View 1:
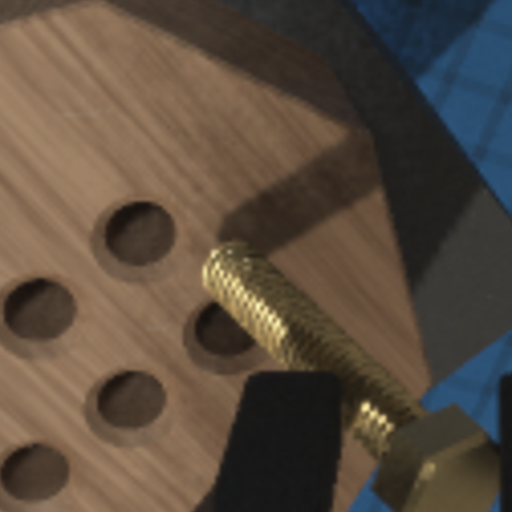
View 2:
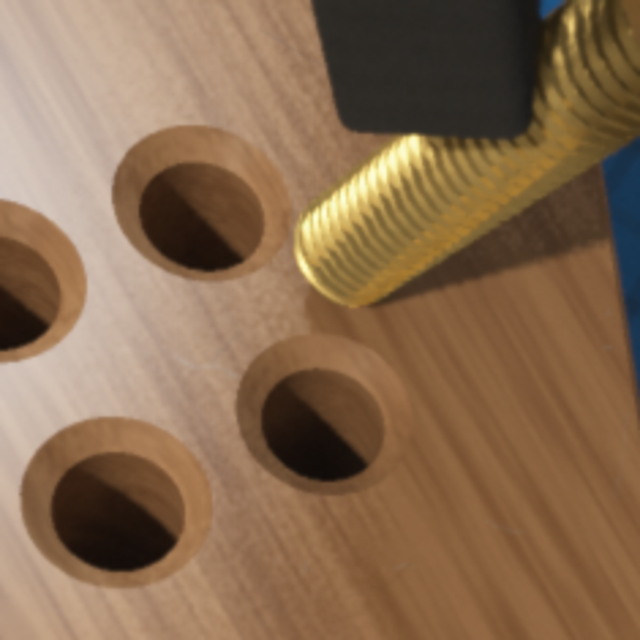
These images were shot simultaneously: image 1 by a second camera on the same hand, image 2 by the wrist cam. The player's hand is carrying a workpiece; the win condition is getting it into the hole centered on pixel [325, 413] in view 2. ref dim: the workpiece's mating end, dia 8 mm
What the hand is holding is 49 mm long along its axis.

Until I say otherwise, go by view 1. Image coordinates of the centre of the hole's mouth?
(231, 333)

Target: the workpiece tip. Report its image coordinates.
(228, 266)

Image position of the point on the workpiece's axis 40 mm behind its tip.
(411, 444)

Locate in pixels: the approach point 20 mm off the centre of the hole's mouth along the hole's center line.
(255, 413)

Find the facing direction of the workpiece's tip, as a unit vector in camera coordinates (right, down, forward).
[-0.59, -0.45, 0.67]

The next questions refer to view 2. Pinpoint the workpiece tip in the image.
(343, 252)

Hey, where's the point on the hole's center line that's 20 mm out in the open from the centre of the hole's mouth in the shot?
(355, 266)

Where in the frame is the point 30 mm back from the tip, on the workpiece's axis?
(574, 89)

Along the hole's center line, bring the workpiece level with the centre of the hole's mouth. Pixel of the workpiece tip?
(339, 274)

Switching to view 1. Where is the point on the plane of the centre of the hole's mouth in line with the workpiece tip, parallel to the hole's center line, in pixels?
(225, 256)

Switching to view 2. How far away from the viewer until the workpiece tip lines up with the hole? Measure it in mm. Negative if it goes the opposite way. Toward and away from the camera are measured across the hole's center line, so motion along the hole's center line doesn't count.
-11.0

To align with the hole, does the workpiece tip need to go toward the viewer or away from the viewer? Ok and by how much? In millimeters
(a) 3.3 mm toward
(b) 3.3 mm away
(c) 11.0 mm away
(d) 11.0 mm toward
d

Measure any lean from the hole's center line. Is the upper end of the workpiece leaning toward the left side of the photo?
No

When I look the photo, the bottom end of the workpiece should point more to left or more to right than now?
right

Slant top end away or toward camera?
away

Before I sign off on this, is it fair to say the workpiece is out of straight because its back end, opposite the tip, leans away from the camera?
No
